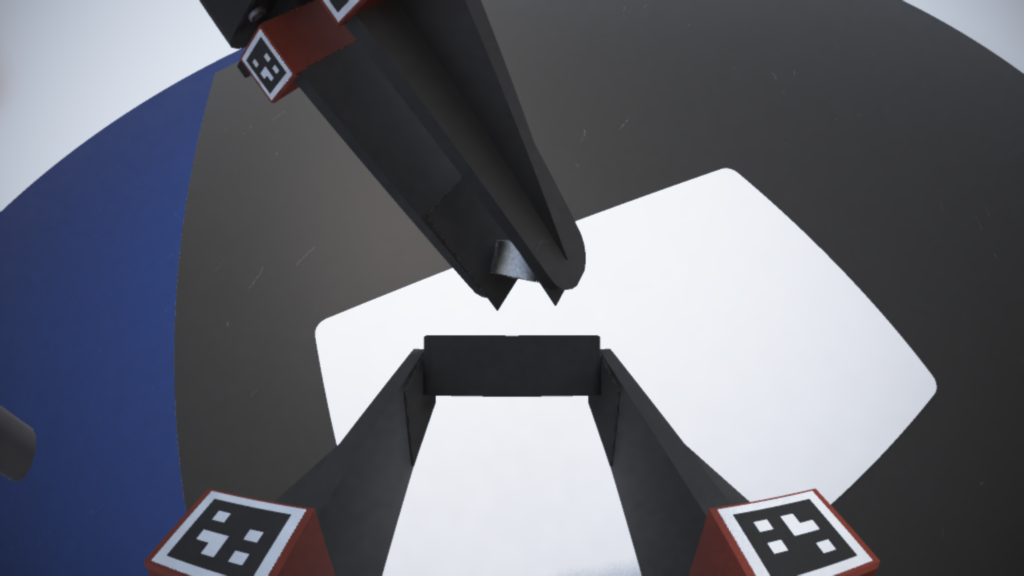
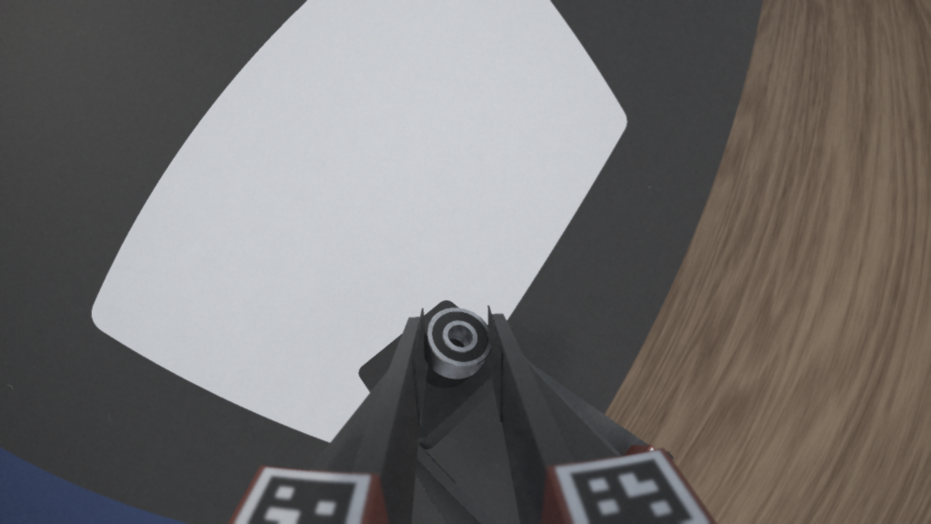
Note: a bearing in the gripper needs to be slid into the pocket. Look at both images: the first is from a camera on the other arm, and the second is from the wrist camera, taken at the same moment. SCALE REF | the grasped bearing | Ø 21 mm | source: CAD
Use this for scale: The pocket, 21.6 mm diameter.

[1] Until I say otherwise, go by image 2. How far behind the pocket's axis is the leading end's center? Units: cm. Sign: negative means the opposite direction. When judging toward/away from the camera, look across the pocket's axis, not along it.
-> -0.46
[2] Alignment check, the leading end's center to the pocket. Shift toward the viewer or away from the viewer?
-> Away
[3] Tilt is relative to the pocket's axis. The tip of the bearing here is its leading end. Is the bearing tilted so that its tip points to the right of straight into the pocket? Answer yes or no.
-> no
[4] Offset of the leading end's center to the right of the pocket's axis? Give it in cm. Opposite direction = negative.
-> 0.33
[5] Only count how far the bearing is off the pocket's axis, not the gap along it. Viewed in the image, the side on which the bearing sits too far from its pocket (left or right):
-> Right
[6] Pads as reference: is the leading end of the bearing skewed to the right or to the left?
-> Left
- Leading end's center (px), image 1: [525, 279]
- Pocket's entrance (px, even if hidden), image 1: [524, 340]
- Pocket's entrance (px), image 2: [446, 361]
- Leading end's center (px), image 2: [453, 349]
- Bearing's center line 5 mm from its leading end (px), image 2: [457, 342]
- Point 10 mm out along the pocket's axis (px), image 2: [443, 348]
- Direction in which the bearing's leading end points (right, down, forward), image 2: [-0.24, 0.62, 0.75]
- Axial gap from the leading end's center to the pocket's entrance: 1.71 cm
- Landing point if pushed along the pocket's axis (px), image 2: [457, 370]
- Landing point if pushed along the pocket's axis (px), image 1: [525, 338]
